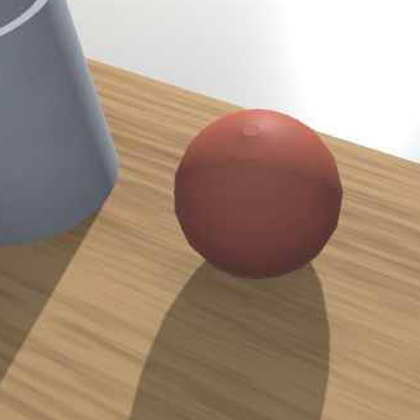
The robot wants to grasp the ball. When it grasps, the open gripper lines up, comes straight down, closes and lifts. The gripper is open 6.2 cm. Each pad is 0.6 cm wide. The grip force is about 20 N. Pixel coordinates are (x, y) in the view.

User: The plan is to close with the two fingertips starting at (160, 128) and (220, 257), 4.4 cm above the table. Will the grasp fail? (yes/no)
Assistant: yes
